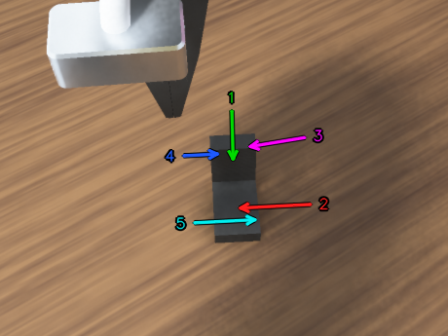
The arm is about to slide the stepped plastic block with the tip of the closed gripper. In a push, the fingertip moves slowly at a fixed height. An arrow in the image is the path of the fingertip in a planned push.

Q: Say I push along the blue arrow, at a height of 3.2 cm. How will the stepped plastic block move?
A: It slides, and turns clockwise by about 20° (seen from above).
